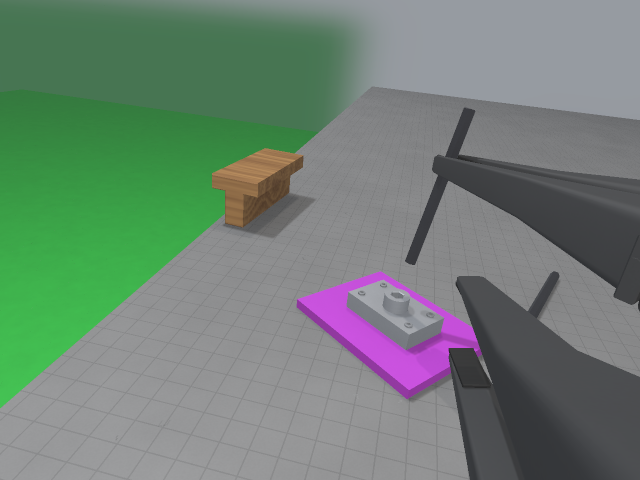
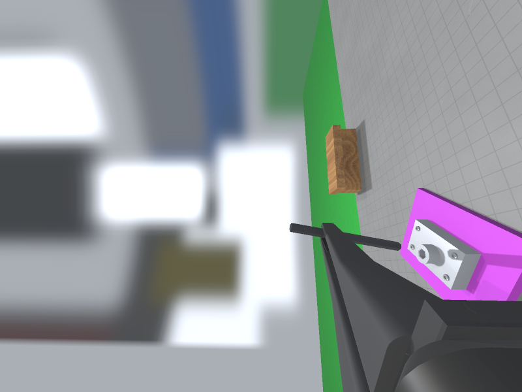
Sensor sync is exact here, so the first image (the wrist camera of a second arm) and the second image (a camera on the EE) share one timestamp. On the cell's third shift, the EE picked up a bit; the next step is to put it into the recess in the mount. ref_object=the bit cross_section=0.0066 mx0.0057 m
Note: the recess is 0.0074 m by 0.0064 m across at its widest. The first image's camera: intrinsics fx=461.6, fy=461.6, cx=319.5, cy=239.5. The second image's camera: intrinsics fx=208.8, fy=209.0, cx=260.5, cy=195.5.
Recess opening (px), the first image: (397, 294)
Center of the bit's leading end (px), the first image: (410, 262)
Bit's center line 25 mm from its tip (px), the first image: (426, 220)
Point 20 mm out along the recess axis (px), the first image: (403, 263)
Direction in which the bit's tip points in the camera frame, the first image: [-0.29, 0.91, 0.31]
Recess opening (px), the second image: (421, 253)
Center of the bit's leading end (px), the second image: (398, 246)
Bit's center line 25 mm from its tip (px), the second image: (367, 241)
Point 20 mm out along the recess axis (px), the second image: (395, 253)
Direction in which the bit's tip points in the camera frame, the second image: [0.98, 0.19, 0.09]
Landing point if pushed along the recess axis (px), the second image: (423, 246)
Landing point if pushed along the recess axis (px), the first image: (404, 291)
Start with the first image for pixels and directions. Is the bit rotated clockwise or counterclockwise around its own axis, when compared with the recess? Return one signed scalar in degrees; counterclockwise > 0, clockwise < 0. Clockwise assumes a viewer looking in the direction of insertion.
0
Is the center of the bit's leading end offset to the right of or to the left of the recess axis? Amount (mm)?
3.3 mm right
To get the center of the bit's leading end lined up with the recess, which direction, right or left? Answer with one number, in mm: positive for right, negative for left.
-3.3
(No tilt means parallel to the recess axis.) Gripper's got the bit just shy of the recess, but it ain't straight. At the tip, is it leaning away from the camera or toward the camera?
Toward
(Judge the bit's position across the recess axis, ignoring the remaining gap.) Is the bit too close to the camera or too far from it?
Too far
